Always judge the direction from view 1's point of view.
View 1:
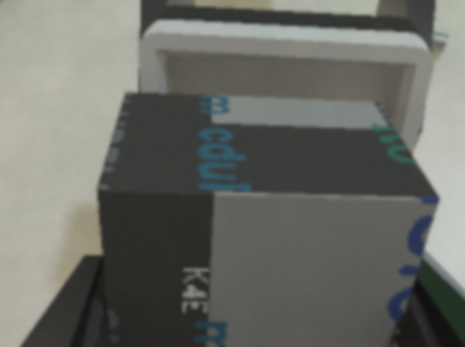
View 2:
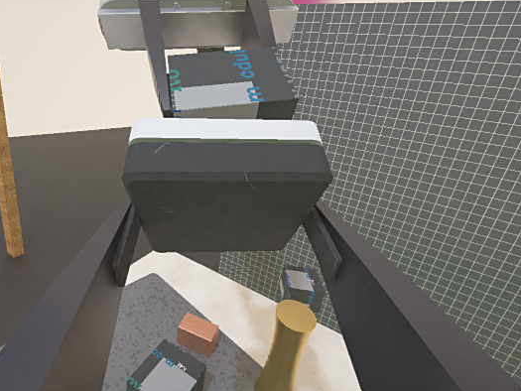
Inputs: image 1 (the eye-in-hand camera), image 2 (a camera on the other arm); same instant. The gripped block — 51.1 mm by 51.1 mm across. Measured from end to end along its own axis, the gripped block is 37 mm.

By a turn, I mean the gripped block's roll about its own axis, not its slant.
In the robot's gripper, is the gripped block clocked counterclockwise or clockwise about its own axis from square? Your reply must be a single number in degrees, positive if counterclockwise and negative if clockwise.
-2.3
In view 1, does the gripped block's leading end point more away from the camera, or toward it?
Away
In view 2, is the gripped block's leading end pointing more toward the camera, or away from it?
Toward
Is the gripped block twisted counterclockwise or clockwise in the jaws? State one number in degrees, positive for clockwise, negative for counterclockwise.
2.3
